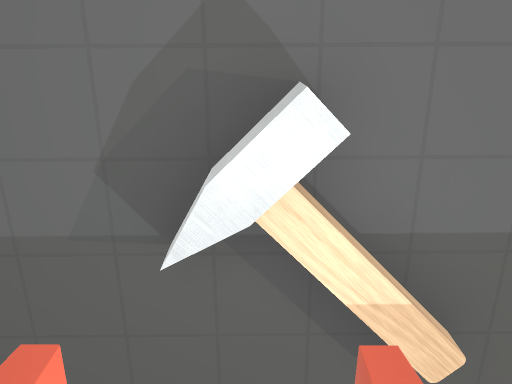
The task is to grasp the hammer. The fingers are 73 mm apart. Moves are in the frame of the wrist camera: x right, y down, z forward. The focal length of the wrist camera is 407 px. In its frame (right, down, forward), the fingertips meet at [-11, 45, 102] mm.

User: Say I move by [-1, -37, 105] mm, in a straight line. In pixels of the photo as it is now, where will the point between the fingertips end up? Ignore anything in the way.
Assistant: [232, 207]

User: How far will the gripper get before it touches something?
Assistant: About 101 mm

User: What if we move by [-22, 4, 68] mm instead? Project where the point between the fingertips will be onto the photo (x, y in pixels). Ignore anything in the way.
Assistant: [176, 308]
